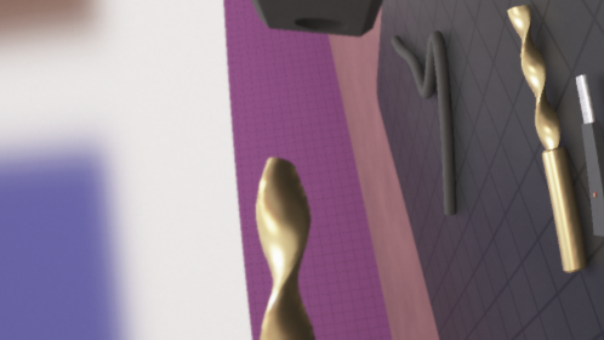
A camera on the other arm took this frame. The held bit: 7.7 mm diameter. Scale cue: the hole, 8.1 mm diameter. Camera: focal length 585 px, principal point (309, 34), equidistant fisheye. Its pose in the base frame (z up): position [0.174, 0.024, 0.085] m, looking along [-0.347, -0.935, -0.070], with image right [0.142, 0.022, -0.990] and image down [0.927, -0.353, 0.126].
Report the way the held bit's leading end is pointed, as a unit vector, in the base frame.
[-0.98, -0.18, -0.10]

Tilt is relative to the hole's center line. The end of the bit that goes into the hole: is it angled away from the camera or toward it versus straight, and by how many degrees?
Away from the camera, 20°

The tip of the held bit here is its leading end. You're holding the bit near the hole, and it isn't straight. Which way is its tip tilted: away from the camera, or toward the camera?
away

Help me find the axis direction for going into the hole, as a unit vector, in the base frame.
[-0.96, 0.15, -0.24]

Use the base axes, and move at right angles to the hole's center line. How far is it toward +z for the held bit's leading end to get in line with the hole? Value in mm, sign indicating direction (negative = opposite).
-3.5

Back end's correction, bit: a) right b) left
b
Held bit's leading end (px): (282, 165)
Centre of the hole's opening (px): (321, 24)
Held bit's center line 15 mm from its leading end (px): (285, 266)
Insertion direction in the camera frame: [0.10, -0.97, 0.21]
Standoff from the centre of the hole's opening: 21.2 mm
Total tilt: 21°
